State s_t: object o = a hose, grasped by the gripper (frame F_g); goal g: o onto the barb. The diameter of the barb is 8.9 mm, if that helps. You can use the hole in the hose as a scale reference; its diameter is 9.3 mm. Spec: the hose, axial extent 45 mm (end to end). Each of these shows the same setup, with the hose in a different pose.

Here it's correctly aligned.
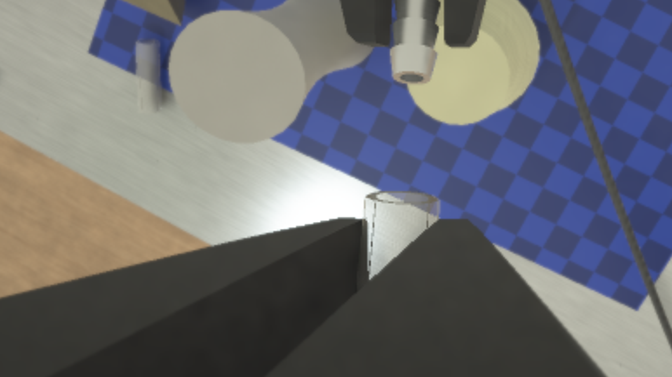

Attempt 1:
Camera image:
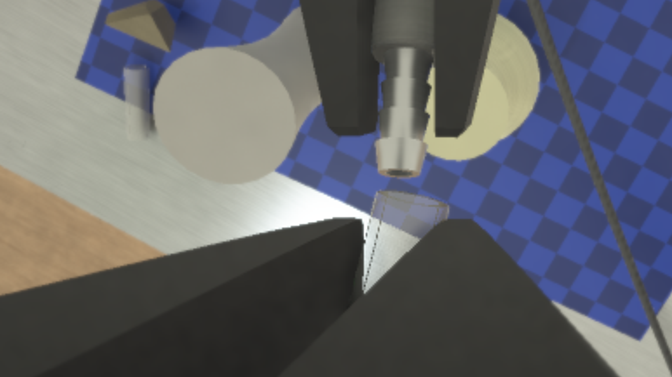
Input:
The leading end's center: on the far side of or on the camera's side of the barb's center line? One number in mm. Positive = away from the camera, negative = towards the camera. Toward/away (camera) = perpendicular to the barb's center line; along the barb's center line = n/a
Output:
4.8
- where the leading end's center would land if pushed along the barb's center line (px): [414, 180]

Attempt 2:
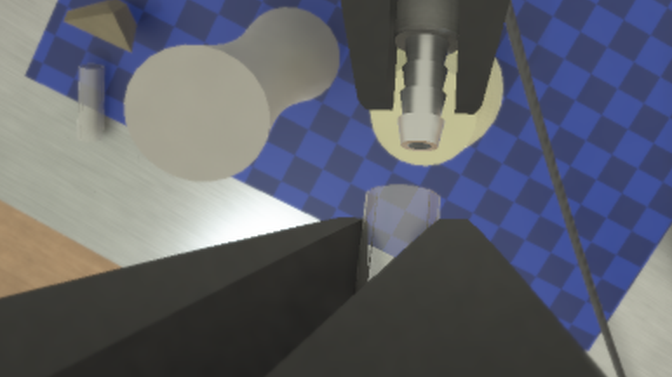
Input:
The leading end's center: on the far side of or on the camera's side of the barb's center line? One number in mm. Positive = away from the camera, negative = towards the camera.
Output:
-2.9
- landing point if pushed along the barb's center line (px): [408, 140]

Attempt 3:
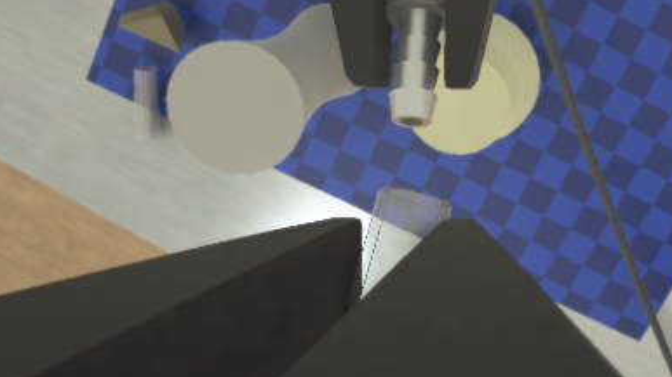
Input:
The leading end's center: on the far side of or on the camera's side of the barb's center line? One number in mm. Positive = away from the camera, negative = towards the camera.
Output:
-0.3
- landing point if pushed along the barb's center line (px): [421, 121]

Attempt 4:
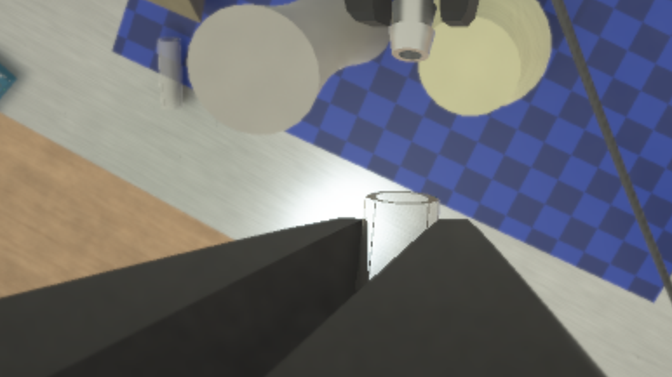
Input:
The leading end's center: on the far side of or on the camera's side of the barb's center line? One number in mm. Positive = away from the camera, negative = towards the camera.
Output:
-1.9
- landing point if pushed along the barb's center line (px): [413, 51]

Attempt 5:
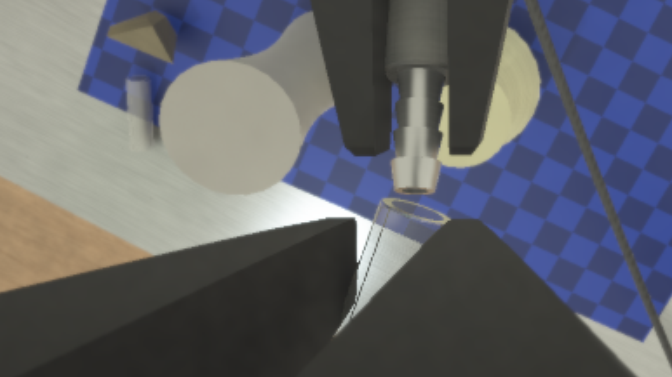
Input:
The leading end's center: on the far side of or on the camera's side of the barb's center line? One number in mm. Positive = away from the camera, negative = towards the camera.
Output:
-1.7
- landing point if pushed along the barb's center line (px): [418, 189]

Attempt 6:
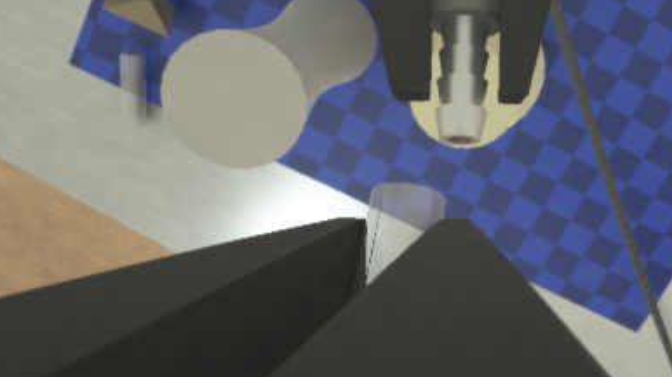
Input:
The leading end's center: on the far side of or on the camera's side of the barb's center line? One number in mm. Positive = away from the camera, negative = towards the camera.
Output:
10.6
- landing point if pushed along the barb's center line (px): [412, 153]

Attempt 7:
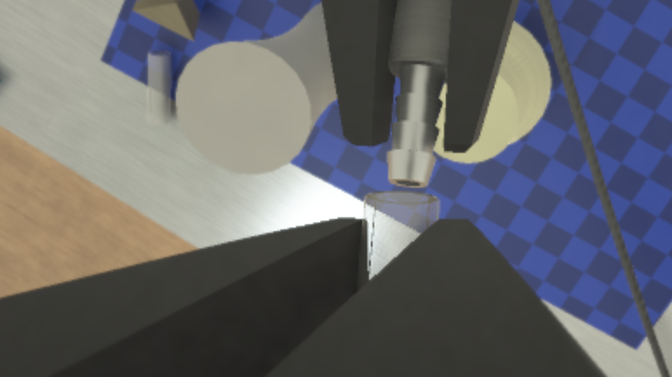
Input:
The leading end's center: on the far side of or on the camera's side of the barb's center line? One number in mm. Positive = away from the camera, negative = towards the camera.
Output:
-2.4
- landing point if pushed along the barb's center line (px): [405, 180]
